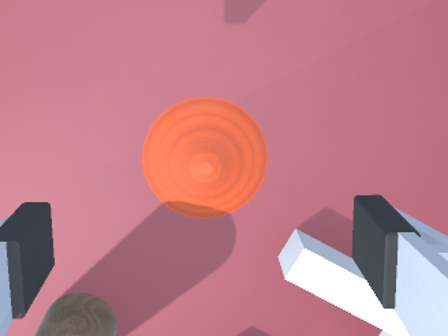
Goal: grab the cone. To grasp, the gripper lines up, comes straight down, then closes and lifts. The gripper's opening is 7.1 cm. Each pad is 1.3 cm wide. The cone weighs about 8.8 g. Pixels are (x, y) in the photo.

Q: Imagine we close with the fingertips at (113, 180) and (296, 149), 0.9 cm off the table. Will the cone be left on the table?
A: Yes.
